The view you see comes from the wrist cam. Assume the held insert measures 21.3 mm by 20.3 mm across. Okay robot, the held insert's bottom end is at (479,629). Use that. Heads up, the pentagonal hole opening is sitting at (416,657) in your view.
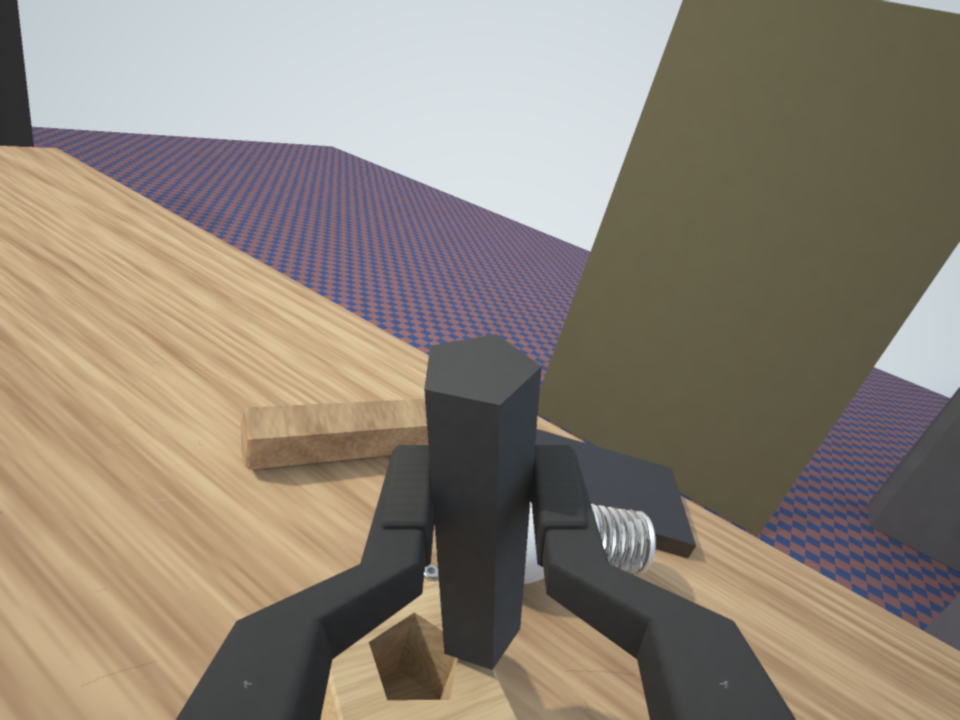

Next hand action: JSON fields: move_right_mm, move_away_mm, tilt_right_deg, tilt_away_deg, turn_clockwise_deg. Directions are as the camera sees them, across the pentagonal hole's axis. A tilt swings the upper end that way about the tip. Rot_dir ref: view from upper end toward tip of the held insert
{"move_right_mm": -12.7, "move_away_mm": -11.7, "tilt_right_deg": 12, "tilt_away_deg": 11, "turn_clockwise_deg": -26}
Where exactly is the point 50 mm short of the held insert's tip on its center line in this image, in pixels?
(478,507)
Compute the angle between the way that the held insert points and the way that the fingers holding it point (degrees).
90 degrees
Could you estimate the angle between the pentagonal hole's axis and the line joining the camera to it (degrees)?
34 degrees
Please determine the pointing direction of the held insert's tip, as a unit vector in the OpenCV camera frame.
[0.00, 0.82, 0.58]
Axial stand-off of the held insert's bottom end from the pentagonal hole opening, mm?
4.6 mm
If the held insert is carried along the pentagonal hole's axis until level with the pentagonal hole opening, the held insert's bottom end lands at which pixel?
(474,639)
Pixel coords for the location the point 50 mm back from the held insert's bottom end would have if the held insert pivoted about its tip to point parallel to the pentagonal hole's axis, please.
(534,491)
